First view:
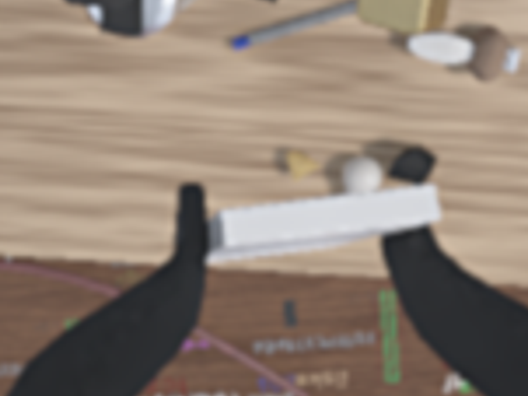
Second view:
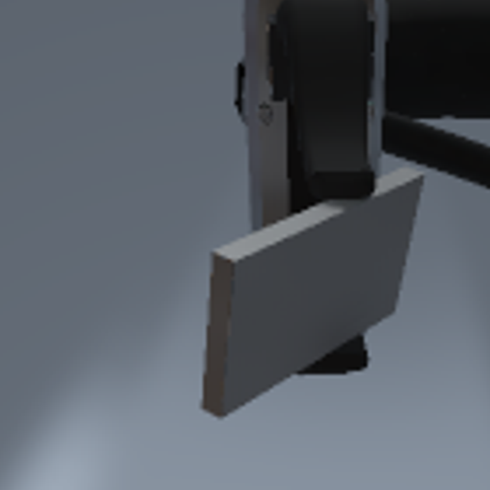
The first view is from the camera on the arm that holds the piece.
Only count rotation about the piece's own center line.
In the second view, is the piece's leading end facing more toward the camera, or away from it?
Toward
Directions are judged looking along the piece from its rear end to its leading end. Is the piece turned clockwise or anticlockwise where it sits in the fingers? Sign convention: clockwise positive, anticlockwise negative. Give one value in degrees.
-10
